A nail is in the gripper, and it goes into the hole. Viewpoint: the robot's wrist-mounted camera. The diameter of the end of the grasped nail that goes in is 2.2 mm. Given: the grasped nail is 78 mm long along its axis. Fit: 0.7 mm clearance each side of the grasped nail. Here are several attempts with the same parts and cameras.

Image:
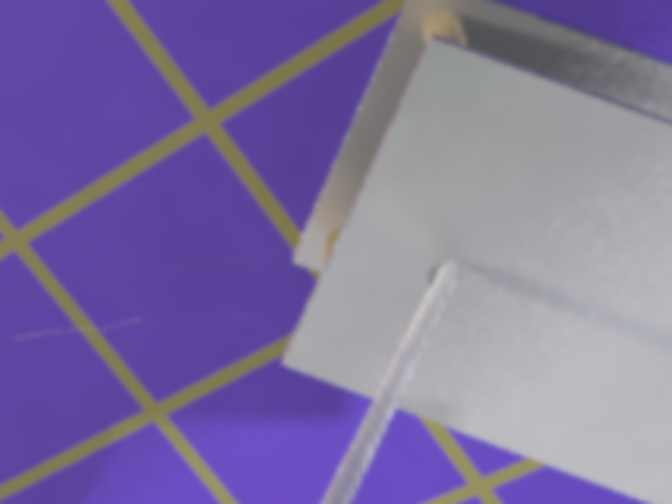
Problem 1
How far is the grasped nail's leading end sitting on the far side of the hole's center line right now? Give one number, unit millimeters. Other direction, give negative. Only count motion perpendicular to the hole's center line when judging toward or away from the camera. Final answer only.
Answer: -2

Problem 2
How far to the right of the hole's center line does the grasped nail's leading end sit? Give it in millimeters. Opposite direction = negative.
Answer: 2

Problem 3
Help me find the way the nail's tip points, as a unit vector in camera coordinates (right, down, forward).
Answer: [0.46, -0.37, 0.80]

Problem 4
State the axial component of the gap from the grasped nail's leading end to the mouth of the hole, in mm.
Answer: 0

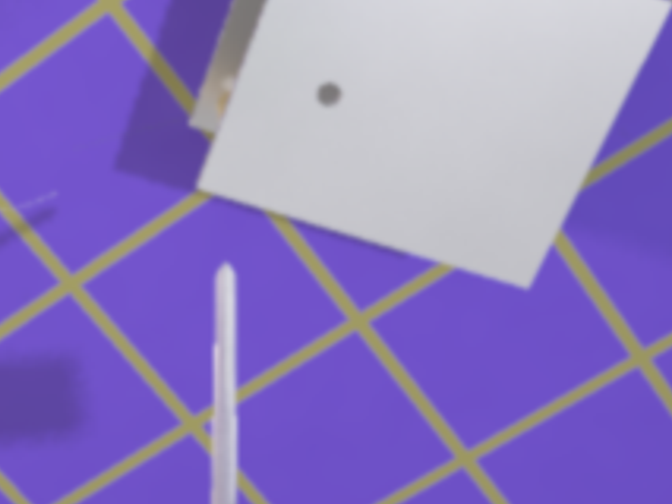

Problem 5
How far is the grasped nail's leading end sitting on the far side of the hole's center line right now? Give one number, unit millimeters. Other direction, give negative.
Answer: 8

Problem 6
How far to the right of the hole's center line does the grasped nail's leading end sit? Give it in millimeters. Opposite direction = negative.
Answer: -20

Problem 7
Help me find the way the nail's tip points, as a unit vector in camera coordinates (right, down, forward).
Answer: [0.09, -0.36, 0.93]

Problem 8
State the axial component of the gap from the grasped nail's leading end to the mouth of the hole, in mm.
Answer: 25
